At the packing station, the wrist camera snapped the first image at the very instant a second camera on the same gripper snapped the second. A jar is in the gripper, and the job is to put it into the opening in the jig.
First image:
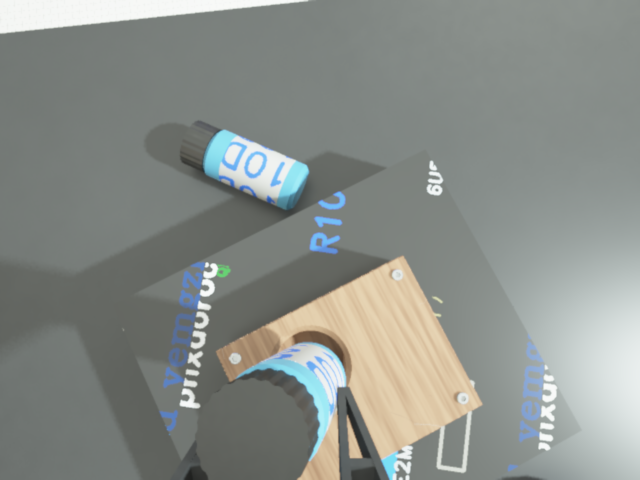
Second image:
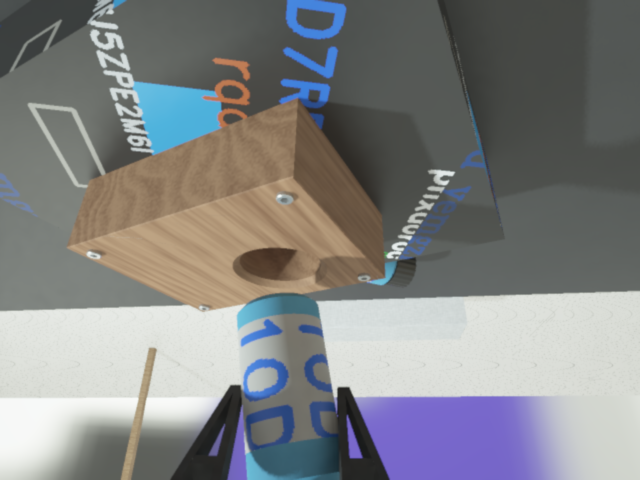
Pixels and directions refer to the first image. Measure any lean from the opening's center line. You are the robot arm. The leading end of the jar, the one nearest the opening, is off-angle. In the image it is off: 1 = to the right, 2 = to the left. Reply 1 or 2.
1
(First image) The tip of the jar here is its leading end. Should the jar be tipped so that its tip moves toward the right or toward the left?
Its tip should move toward the left.
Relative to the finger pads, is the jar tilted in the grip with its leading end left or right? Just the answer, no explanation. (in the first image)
Right
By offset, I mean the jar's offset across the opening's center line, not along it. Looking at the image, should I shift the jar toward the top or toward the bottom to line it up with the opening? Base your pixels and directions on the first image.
Shift it toward the top of the image.
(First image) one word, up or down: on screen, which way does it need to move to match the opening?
up
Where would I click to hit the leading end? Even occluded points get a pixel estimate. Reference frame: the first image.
(309, 379)
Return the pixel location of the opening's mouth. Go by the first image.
(310, 367)
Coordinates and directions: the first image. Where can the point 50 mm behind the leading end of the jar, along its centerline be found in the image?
(266, 424)
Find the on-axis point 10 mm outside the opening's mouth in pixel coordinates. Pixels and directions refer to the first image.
(309, 372)
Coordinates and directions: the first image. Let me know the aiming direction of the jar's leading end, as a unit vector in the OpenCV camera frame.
[0.16, 0.12, 0.98]
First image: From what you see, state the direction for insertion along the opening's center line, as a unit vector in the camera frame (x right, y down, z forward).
[-0.01, 0.13, 0.99]
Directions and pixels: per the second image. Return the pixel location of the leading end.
(277, 306)
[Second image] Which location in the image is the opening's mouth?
(280, 269)
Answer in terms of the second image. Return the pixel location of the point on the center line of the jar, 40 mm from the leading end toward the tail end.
(294, 452)
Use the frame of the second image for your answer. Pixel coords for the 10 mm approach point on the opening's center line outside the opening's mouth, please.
(278, 299)
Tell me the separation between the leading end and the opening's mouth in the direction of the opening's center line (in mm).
13.0 mm
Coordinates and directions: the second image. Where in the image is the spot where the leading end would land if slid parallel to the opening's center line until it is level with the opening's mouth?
(280, 267)
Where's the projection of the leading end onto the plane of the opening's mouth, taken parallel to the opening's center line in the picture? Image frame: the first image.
(309, 372)
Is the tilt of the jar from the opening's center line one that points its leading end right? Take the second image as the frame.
No
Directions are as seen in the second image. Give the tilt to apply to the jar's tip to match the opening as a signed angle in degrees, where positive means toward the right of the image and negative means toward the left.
+9.9°
